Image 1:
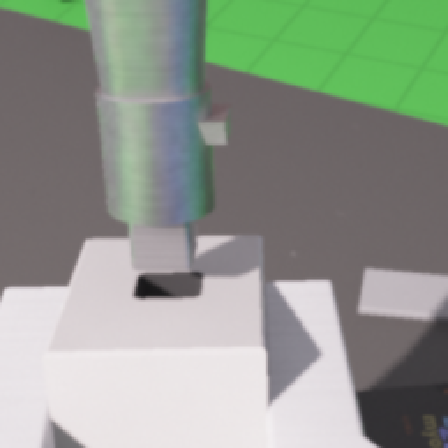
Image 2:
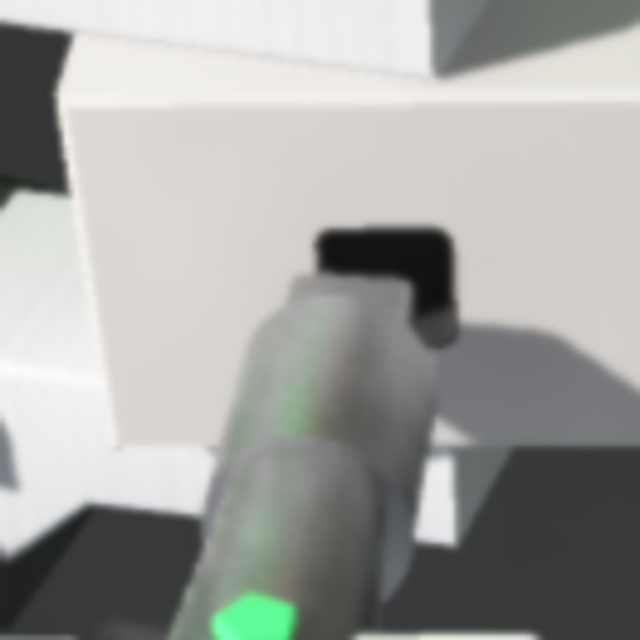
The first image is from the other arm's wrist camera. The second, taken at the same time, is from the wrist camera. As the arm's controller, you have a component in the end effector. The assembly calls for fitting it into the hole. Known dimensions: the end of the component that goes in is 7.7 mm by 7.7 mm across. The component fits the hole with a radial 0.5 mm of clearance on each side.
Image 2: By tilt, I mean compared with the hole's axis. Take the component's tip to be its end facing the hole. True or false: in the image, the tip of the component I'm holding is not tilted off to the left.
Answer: True

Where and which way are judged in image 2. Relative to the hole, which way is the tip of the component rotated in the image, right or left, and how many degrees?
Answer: Right, 2 degrees

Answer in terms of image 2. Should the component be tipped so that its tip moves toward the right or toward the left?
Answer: Its tip should move toward the left.

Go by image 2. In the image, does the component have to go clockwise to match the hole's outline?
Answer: No.

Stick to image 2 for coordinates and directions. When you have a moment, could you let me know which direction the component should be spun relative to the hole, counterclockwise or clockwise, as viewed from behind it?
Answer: Counterclockwise

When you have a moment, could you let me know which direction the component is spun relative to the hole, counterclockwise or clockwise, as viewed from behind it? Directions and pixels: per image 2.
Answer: Clockwise

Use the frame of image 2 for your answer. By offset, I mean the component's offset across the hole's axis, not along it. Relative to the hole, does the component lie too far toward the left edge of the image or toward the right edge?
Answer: It lies too far toward the left edge.
